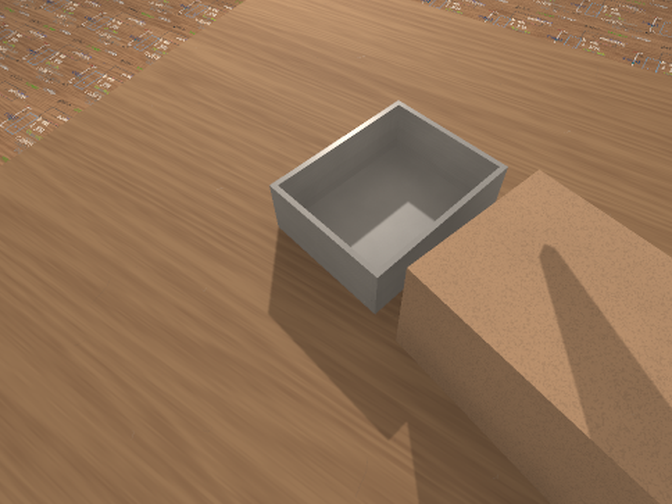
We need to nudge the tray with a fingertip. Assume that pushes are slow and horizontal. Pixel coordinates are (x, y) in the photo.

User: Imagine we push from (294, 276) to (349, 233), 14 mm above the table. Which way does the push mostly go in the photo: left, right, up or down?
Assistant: right

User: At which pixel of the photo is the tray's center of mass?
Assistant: (387, 203)

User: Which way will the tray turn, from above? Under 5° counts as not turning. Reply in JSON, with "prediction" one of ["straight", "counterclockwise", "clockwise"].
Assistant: {"prediction": "straight"}
